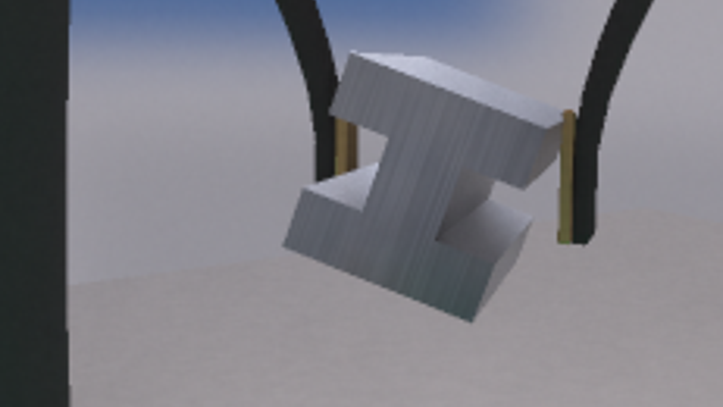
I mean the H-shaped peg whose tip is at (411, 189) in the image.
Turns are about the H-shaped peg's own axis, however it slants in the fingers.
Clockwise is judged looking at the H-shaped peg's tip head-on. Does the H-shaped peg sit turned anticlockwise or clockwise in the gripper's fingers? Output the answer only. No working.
clockwise
